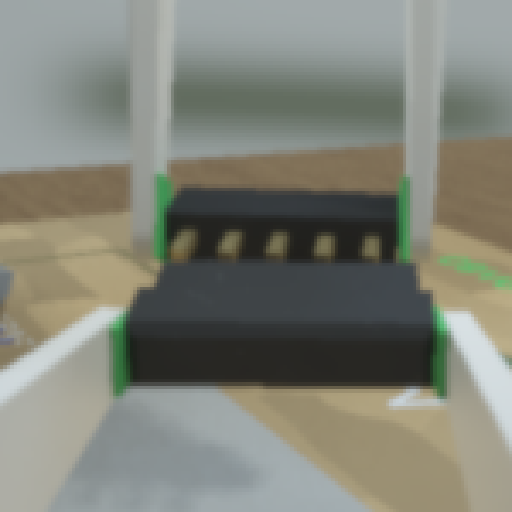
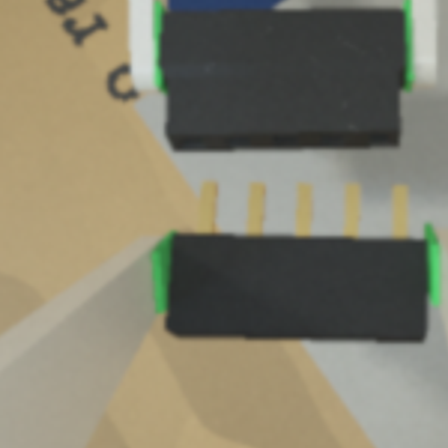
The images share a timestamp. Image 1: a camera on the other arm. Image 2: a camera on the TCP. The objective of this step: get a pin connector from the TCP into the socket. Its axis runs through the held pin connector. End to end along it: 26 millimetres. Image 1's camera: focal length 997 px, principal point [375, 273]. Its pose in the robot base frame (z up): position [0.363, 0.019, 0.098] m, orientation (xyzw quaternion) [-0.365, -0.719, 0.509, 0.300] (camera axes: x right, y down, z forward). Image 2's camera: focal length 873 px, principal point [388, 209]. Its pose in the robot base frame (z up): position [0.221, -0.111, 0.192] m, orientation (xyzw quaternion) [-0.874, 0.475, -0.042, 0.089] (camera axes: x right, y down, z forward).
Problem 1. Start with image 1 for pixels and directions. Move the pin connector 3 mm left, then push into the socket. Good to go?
Not yet. That move goes the wrong way. Swing the pin connector's rear end 4° left and 4° closer to the camera, pivoting on its leading end. Shift the pin connector 3 mm right. Then push it straight in.
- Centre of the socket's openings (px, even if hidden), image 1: [291, 283]
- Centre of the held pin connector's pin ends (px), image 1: [273, 260]
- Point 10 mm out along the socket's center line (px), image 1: [294, 257]
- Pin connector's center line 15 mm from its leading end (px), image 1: [284, 230]
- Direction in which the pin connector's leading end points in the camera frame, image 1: [-0.03, 0.37, -0.93]
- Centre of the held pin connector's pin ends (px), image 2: [305, 185]
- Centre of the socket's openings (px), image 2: [285, 141]
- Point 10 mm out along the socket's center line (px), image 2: [285, 196]
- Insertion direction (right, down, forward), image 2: [-0.03, -0.94, 0.33]
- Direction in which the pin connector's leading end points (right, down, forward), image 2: [0.02, -0.96, 0.26]
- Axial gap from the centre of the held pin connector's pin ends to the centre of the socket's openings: 8 mm
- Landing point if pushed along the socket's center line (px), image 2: [305, 140]
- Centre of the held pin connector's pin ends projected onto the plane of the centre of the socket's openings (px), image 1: [269, 281]
